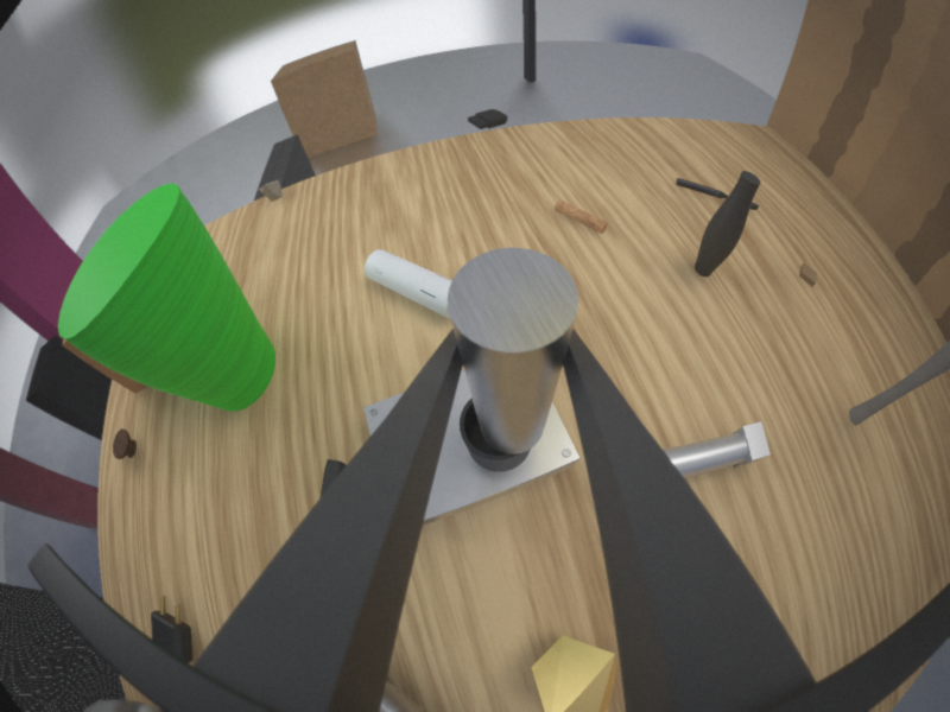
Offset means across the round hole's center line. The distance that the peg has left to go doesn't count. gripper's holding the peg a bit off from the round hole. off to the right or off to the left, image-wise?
to the right
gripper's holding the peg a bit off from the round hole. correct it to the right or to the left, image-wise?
to the left
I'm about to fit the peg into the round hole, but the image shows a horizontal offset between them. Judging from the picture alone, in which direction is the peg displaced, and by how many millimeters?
Right, 6.6 mm.
